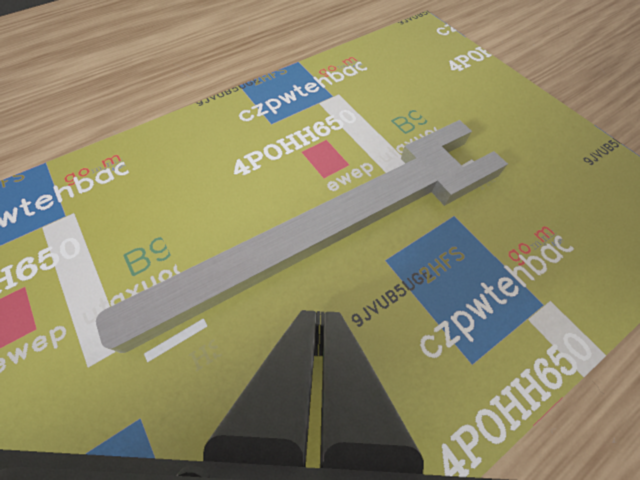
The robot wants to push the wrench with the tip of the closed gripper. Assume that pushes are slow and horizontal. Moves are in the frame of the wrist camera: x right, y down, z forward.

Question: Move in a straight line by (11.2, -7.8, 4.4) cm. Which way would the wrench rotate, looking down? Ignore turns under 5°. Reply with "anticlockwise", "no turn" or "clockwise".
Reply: no turn

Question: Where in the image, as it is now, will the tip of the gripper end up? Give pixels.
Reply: (524, 161)
